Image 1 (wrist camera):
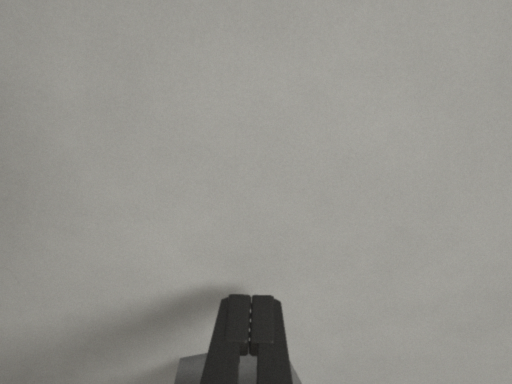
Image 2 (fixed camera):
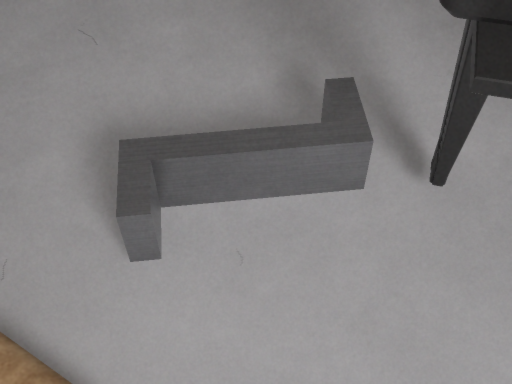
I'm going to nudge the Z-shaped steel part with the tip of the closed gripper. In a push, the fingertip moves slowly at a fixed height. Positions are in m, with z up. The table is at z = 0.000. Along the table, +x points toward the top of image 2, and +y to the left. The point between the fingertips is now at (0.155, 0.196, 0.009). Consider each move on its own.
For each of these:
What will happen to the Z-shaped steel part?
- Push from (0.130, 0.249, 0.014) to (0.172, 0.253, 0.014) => It slides, and turns counterclockwise by about 25° (seen from above).
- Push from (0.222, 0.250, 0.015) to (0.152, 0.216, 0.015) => It slides, and turns clockwise by about 35° (seen from above).
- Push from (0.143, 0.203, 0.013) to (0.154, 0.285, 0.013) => It slides, and turns counterclockwise by about 5° (seen from above).
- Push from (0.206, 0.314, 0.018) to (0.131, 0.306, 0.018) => It slides, and turns counterclockwise by about 30° (seen from above).
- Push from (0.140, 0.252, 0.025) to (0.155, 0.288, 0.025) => It slides, and turns counterclockwise by about 15° (seen from above).
